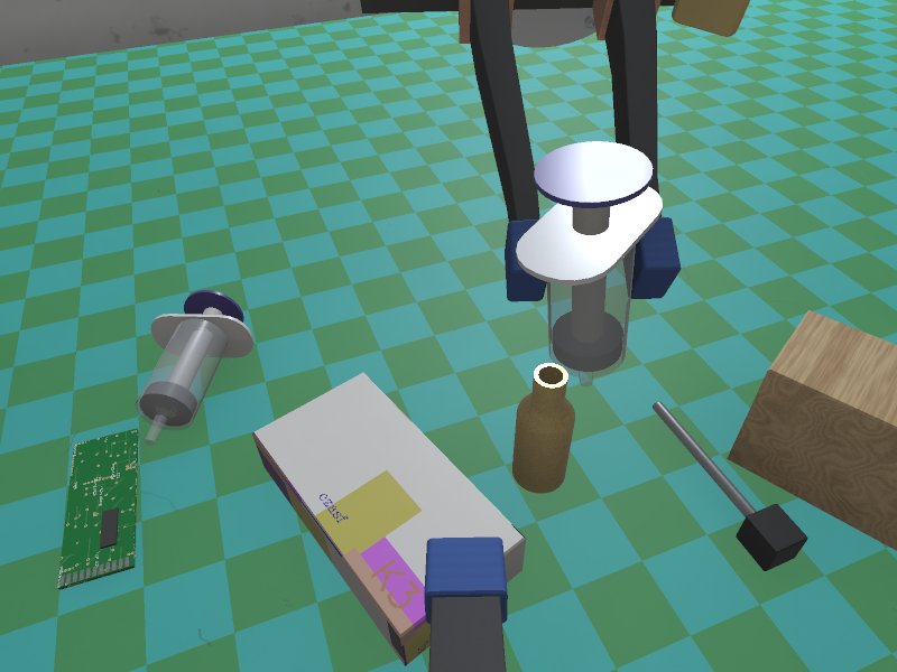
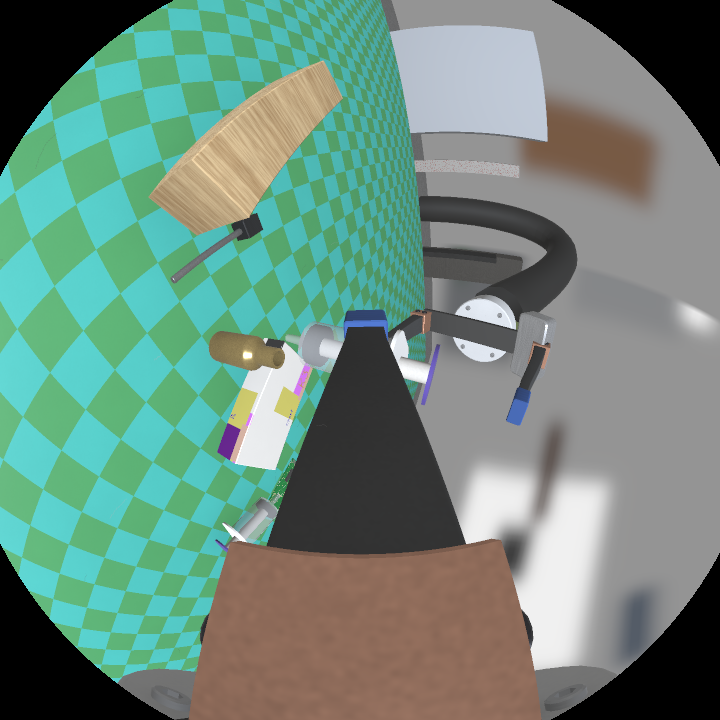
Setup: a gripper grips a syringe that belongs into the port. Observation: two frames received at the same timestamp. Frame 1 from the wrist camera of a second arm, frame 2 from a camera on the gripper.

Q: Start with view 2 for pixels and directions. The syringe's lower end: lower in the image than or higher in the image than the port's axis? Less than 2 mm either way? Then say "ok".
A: higher

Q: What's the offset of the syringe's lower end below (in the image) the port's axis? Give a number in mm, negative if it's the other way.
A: -11.5

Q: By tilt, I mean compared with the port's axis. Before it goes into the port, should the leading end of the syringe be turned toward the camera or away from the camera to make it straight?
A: away

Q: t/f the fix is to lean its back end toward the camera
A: true

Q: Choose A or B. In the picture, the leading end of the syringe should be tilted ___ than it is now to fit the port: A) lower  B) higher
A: A
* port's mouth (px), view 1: (550, 375)
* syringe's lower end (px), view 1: (585, 382)
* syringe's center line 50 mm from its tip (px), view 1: (589, 252)
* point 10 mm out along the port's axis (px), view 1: (553, 352)
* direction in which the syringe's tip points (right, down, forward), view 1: [0.13, 0.71, 0.69]
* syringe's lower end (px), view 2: (287, 337)
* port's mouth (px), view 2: (278, 358)
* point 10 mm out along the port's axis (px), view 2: (293, 361)
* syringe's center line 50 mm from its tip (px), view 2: (380, 361)
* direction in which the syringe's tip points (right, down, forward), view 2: [-0.92, -0.24, 0.30]
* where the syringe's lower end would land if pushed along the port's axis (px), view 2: (282, 336)
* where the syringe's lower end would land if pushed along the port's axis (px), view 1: (584, 389)

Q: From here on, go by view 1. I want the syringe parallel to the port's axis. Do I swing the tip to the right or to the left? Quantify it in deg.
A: left, 6 deg
